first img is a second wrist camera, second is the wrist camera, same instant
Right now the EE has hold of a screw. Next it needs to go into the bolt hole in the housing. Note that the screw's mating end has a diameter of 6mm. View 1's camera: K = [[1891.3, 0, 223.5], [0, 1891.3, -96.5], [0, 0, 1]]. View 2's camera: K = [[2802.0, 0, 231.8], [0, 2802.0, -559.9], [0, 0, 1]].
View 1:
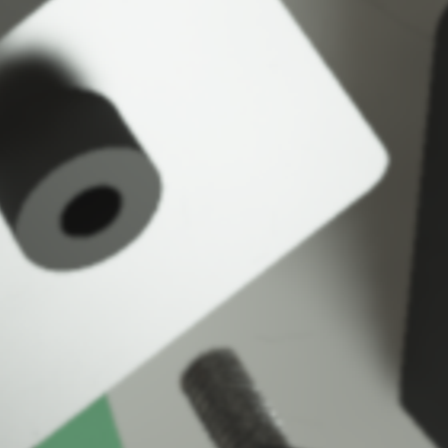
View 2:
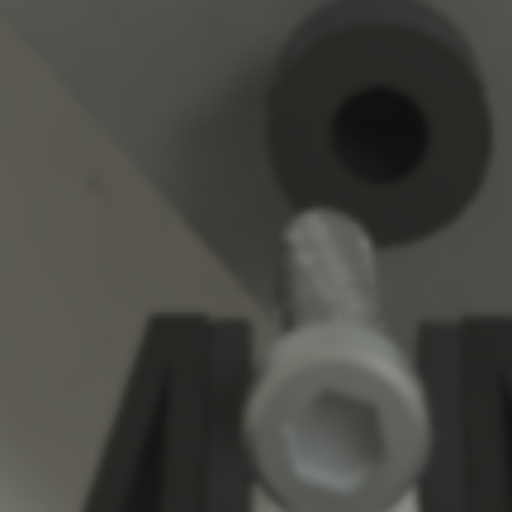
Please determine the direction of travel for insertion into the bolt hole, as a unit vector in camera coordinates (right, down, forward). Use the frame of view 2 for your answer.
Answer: [0.04, -0.02, 1.00]
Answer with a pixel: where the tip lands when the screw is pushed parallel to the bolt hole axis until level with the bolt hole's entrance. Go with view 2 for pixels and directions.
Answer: (323, 145)
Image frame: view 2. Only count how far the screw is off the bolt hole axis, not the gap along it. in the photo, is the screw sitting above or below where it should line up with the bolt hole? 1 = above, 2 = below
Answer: 2
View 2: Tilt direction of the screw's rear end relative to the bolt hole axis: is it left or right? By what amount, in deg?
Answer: right, 1 deg
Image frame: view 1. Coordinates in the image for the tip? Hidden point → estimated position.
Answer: (207, 369)
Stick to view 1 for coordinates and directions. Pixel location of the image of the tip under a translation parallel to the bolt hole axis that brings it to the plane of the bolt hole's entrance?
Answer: (91, 182)
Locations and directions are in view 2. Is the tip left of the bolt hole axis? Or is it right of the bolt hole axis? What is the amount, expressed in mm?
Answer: left, 3.9 mm
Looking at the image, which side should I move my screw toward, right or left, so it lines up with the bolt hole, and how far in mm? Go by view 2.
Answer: Right, 3.9 mm
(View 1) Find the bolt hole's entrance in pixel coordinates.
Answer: (91, 211)
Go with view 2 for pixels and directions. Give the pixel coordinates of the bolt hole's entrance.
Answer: (379, 135)
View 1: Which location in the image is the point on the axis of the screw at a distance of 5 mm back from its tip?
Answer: (232, 411)
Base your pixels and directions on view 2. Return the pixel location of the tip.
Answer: (322, 257)
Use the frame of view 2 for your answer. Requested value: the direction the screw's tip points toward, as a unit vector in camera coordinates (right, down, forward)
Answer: [0.01, -0.01, 1.00]
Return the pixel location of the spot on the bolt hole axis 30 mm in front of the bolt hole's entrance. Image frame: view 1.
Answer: (227, 436)
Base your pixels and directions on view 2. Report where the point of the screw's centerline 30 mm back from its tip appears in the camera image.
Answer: (336, 440)
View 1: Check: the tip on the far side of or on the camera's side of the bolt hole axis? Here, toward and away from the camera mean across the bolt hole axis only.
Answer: camera's side
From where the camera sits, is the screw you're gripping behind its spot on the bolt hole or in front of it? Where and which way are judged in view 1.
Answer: In front
